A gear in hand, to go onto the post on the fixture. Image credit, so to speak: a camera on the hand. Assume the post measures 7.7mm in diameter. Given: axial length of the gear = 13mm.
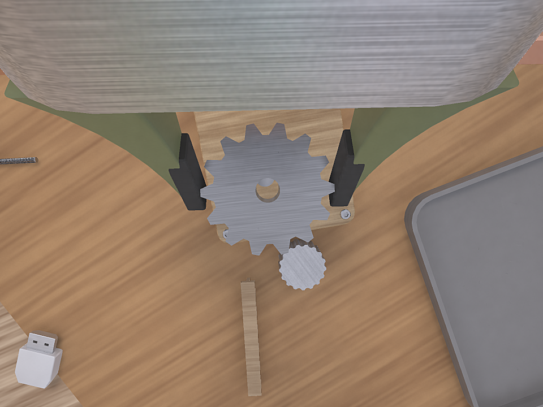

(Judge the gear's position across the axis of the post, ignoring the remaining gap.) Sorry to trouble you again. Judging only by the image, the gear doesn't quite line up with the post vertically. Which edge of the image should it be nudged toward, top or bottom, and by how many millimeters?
Top, 3.5 mm
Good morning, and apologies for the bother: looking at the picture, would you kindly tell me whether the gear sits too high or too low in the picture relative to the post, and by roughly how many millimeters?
Too low, by 3.5 mm
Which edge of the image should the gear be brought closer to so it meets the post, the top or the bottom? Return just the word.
top
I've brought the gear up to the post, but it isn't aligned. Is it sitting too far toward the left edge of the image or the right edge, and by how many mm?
The right edge, 1.0 mm
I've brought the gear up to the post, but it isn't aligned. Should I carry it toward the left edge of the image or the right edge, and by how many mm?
The left edge, 1.0 mm
